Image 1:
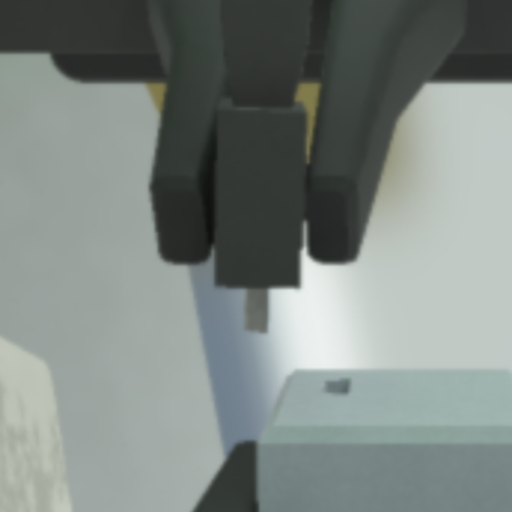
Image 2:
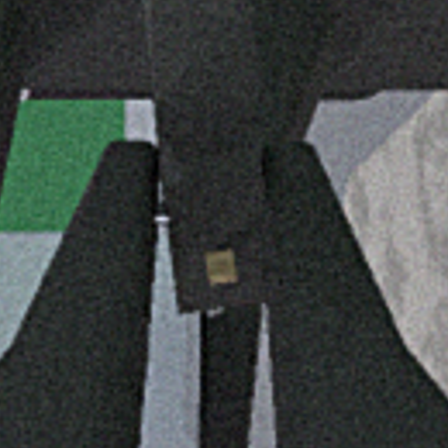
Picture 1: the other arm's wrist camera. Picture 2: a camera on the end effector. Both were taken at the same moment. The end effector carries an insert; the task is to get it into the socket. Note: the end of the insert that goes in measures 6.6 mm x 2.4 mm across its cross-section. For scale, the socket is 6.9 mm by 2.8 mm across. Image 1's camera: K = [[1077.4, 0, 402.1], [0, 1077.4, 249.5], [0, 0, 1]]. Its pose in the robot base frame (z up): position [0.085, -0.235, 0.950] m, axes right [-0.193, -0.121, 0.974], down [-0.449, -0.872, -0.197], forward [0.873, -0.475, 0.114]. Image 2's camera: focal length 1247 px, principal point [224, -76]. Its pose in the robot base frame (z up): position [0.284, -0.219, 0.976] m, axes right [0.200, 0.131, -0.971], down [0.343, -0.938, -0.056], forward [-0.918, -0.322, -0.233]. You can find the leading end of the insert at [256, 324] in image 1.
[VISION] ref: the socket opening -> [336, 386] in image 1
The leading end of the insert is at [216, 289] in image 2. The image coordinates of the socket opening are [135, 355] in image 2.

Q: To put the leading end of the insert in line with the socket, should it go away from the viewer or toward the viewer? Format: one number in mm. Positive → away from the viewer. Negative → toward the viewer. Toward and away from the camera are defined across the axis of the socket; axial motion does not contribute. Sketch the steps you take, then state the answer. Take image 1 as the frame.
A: Image 1: tip at [256, 324], socket at [336, 386]
Image 2: tip at [216, 289], socket at [135, 355]
Let g be the gap along the axis, d the offset away from image 1's camera, and s the offset to the right in image 1
s ≈ -8.4 mm
In image 1 it looks 6.5 mm out along the axis: 0.97 g + 0.25 d + 0.01 s = 6.5
In image 2 it looks 5.5 mm out along the axis: 0.51 g - 0.86 d + 0.01 s = 5.5
Solving: g = 7.3 mm, d = -2.1 mm
Answer: 2.1

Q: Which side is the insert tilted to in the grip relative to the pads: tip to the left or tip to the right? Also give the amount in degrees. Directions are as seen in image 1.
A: Left, 3 degrees

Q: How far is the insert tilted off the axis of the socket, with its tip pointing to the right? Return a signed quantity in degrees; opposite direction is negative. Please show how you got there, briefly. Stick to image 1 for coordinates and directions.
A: Tip at [256, 324]
30 mm back along its center line: [264, 30]
If it were straight, that would be at [250, 31]
The difference has a component of 14.8 px to the right
At about 10.15 px/mm, that's 14.8 / 10.15 = 1.5 mm
Its back end leans asin(1.5 / 30) = 3° that way, so its tip points to the left
Answer: -3

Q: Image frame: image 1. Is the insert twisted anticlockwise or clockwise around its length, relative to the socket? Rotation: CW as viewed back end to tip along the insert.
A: Anticlockwise

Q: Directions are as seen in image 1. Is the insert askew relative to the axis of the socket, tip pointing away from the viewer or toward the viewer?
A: Away

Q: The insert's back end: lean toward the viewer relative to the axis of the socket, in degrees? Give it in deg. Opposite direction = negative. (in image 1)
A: 5
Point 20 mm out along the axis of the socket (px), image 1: [334, 200]
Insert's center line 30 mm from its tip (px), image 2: [199, 63]
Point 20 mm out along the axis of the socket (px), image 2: [128, 237]
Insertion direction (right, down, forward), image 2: [-0.01, 0.76, 0.65]
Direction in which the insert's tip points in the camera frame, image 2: [0.05, 0.81, 0.58]
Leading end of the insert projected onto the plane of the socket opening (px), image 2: [215, 330]
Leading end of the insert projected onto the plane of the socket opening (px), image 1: [257, 393]

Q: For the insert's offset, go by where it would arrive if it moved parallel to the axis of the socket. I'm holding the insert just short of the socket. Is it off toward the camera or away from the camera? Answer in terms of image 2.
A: It's off away from the camera.

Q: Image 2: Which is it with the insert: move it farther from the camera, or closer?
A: Move it closer to the camera, 2.5 mm.

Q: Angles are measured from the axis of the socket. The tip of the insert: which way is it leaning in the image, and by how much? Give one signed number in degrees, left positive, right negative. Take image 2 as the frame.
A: -3°
